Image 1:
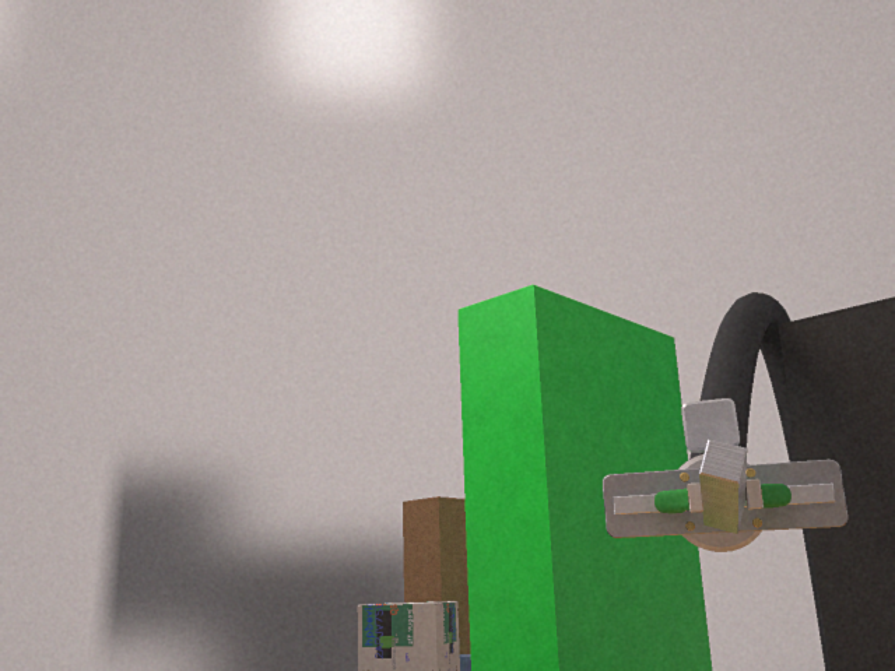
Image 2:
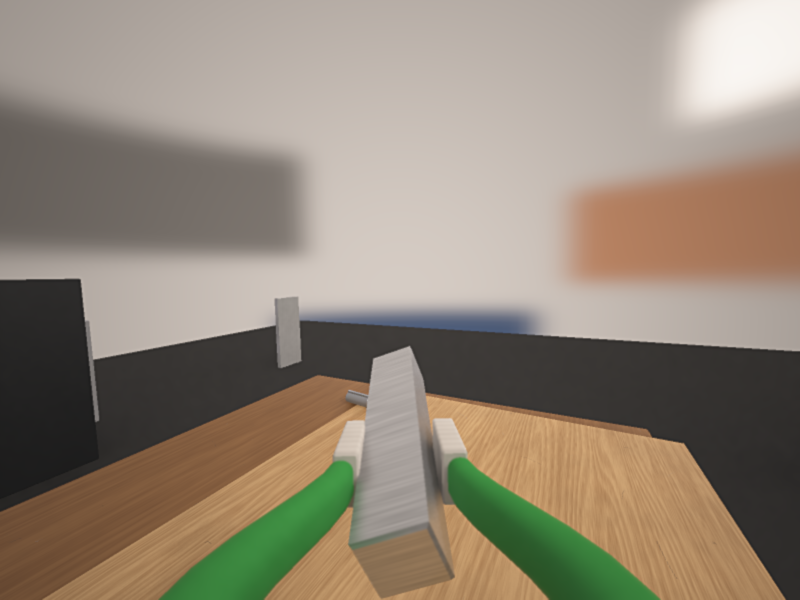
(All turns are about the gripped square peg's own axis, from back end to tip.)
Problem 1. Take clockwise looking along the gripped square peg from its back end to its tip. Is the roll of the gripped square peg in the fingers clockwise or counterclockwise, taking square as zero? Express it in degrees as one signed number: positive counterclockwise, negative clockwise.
20

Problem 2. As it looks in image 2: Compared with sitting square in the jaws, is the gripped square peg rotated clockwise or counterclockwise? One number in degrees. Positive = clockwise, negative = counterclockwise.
-20
